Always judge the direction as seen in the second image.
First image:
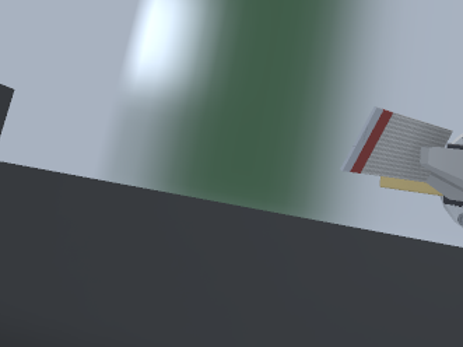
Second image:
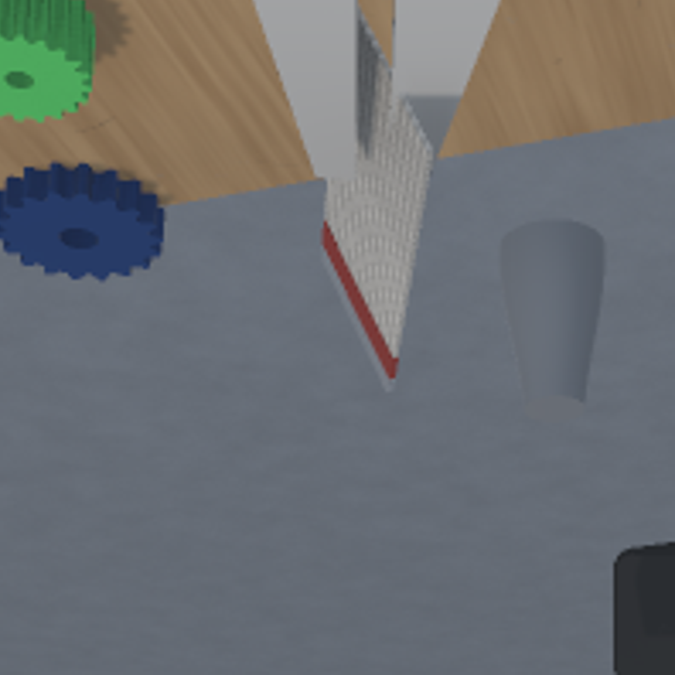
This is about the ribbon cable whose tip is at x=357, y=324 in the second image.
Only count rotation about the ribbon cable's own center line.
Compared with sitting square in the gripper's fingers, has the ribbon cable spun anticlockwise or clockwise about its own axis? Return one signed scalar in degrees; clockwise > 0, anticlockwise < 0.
-26.1
